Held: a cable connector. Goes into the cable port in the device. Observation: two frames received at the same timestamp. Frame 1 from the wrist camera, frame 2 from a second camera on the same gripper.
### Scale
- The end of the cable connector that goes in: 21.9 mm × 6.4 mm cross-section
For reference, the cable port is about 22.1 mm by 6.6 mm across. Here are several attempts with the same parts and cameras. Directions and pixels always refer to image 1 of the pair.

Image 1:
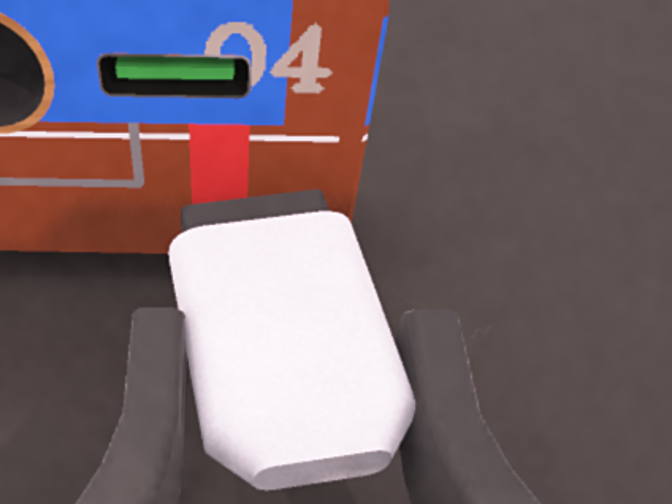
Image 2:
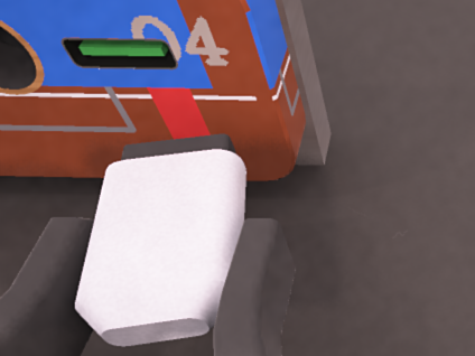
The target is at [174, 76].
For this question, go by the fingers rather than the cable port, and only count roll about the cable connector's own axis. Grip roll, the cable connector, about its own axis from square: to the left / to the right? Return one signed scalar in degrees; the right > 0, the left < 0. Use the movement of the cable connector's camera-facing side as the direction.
0.0

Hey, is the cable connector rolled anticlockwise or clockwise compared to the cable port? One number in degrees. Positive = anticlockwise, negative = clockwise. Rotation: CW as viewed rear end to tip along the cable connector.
0.0

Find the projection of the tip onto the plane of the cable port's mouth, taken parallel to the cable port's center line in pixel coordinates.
[252, 150]

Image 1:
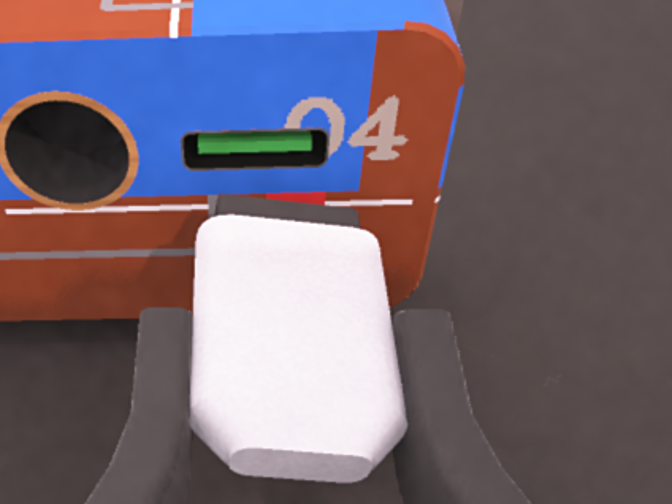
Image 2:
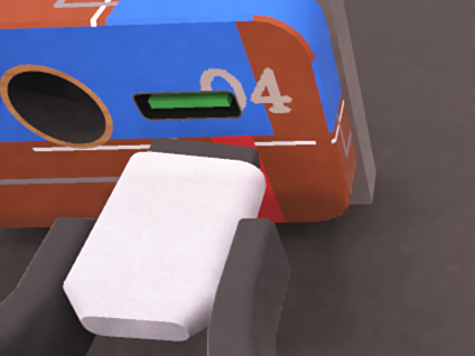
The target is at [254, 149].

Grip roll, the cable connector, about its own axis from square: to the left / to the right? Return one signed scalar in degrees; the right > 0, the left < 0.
7.4

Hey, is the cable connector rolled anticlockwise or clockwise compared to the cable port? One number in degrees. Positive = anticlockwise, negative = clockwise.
-9.5

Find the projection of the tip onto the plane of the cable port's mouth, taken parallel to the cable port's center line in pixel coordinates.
[283, 181]
